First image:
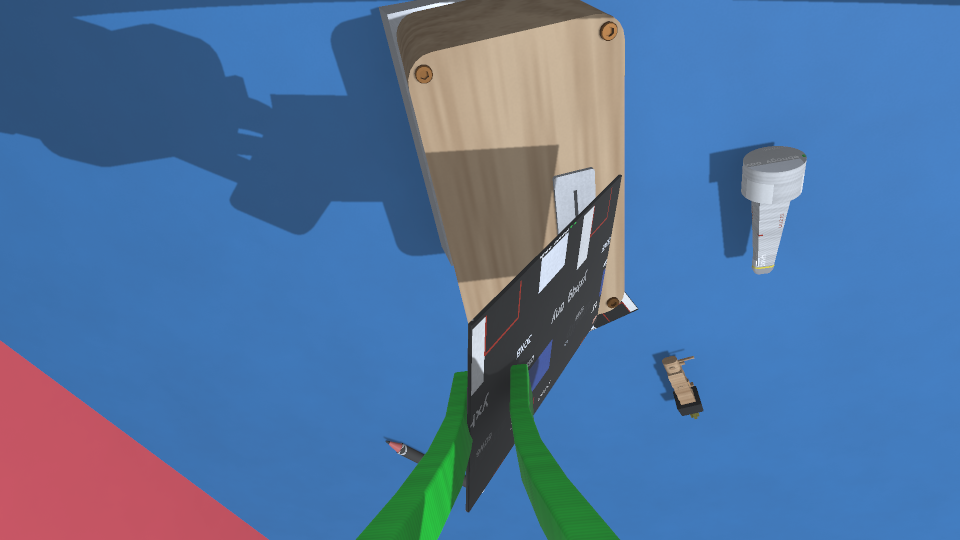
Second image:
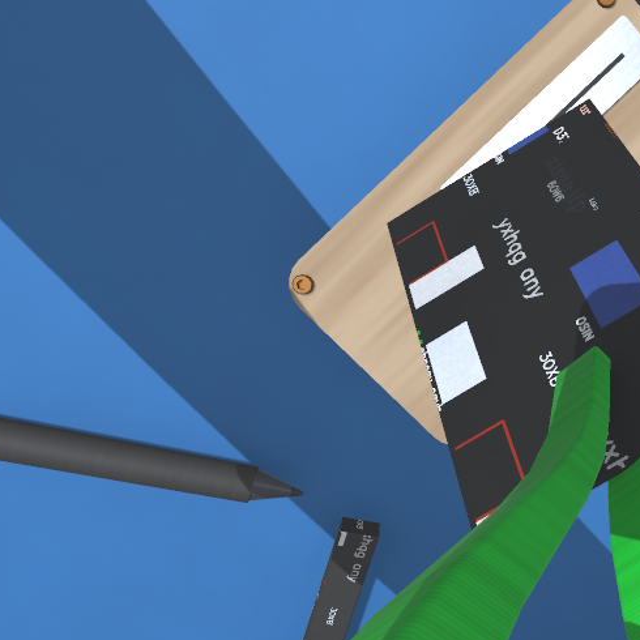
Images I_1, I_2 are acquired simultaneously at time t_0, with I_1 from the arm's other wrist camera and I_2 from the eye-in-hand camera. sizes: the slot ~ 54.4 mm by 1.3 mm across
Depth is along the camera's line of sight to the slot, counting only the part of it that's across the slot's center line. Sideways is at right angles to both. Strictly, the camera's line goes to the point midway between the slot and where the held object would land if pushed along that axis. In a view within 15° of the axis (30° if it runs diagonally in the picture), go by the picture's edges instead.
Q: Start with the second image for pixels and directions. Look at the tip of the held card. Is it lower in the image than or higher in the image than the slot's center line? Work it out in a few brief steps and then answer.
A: Tip at [487, 162], slot at [550, 123]
Gap along the axis ≈ 31.8 mm
Pushed straight in, it lands at [496, 177]
Its miss has a component of 54.3 px toward the bottom of the picture
Scale that way ≈ 3.79 px/mm
Offset = 54.3 / 3.79 = 14.3 mm
Final answer: Lower
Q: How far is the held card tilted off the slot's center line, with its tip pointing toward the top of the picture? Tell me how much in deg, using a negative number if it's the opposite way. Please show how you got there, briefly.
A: Tip at [487, 162]
50 mm back along its center line: [557, 306]
If it were straight, that would be at [462, 121]
The difference has a component of 180.5 px toward the bottom of the picture
At about 6.07 px/mm, that's 180.5 / 6.07 = 29.7 mm
Its back end leans asin(29.7 / 50) = 36° that way, so its tip points toward the top of the picture
Final answer: +36
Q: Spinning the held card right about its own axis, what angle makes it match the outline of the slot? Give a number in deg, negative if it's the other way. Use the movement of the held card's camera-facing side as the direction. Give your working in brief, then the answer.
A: Across its tip, its midline runs from [392, 220] to [584, 102]
Matched to the slot, that would run from [406, 232] to [574, 87]
So it's rolled about 10° right
Final answer: -10
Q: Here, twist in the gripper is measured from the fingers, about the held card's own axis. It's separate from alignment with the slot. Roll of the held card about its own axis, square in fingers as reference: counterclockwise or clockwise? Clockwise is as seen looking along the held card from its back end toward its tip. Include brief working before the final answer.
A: Across its tip, its midline runs from [392, 220] to [584, 102]
Square in the fingers, that would run from [411, 236] to [571, 82]
So it's rolled about 14° clockwise
Final answer: Clockwise
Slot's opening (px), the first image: [579, 249]
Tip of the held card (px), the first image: [607, 253]
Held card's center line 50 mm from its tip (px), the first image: [542, 335]
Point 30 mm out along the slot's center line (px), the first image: [607, 296]
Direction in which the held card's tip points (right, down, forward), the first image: [0.51, -0.44, 0.74]
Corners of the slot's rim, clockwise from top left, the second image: [478, 187], [619, 55], [622, 58], [482, 191]
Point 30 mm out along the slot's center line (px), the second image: [552, 99]
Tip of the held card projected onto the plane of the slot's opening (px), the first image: [574, 206]
